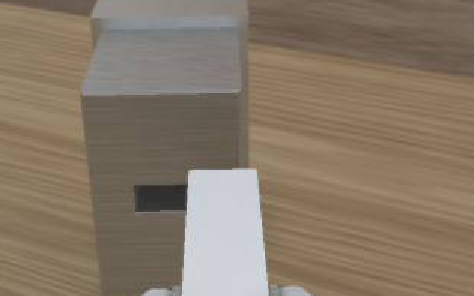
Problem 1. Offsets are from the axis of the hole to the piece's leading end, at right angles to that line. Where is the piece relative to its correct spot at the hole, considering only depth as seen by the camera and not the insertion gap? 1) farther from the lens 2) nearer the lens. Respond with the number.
2
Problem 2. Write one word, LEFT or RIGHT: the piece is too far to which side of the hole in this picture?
RIGHT
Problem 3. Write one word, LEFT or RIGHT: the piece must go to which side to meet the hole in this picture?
LEFT
